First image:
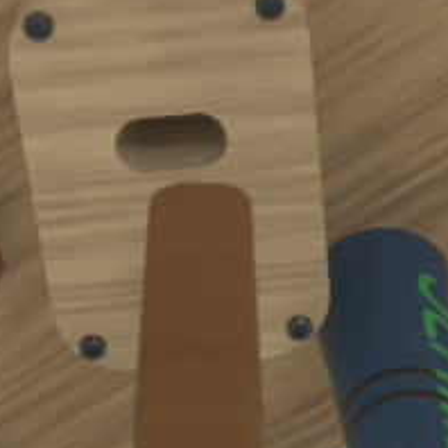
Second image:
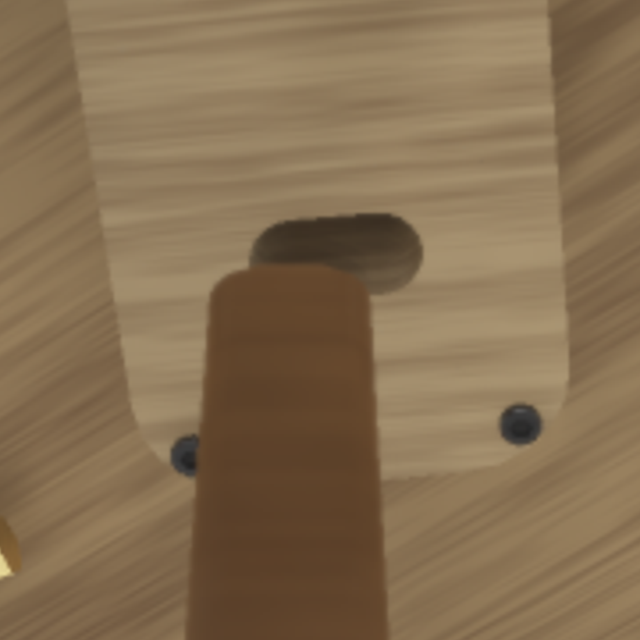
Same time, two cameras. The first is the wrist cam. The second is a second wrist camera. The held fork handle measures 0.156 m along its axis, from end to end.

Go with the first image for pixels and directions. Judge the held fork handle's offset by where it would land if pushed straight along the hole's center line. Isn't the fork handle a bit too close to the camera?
No
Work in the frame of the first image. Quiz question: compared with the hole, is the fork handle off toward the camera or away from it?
Away from it
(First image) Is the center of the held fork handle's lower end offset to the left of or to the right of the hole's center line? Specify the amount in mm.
5 mm right
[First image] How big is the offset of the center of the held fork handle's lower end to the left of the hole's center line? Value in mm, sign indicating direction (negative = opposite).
-5
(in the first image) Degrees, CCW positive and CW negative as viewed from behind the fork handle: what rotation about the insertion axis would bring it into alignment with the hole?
6°
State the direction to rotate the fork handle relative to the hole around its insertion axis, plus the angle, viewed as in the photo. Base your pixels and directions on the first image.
counterclockwise, 6°
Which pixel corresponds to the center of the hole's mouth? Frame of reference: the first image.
(171,142)
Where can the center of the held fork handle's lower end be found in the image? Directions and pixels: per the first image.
(200,194)
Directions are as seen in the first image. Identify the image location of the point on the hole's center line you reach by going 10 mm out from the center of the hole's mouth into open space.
(170,171)
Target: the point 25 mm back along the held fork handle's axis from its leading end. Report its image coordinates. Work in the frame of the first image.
(199,280)
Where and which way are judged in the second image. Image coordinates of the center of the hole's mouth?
(336,257)
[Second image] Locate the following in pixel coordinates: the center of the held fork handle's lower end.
(290,283)
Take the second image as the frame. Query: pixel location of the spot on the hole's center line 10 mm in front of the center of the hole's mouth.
(337,305)
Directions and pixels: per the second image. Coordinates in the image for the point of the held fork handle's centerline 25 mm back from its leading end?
(289,419)
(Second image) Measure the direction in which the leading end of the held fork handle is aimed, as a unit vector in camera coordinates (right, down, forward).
[-0.06, -0.47, 0.88]
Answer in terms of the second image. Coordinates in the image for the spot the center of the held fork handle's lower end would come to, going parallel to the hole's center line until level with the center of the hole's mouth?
(290,230)
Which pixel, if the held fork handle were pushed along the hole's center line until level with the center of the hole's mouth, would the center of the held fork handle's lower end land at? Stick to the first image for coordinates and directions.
(200,160)
